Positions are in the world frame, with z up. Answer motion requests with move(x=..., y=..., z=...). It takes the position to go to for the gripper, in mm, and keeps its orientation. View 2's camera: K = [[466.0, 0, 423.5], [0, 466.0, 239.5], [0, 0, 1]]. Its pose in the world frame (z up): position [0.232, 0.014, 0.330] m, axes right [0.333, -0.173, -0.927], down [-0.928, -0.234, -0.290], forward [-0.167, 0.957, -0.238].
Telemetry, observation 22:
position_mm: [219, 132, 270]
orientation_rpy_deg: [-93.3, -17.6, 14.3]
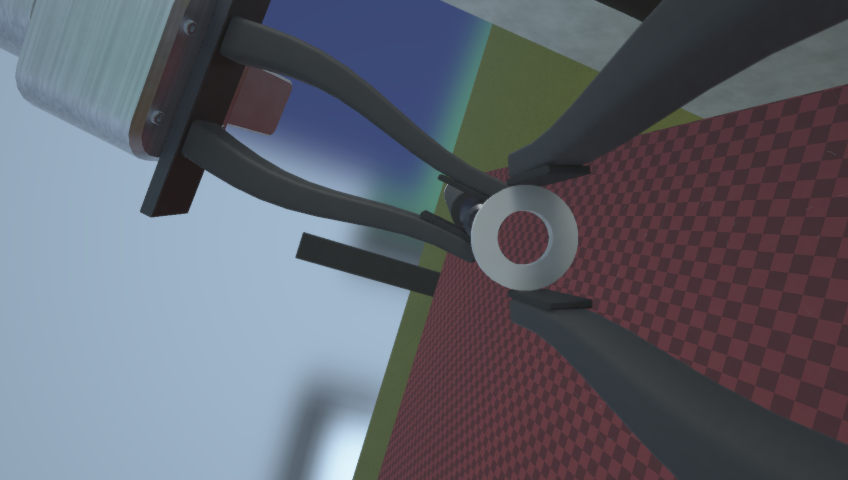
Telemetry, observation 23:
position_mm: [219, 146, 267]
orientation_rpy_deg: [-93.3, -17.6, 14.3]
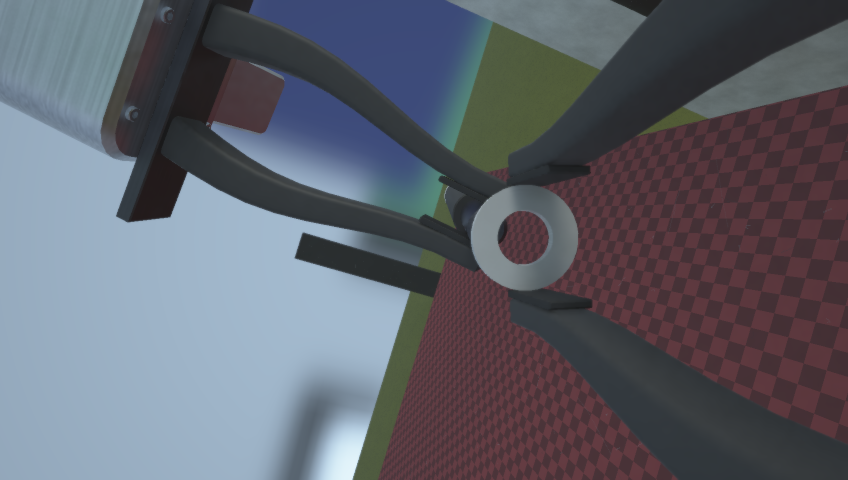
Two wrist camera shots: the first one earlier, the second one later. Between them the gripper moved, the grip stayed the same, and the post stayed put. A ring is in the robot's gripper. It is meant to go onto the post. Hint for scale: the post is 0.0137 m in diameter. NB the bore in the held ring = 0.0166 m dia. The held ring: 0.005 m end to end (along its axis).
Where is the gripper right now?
[219, 146, 267]

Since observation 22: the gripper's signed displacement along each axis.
[0, 14, -3]
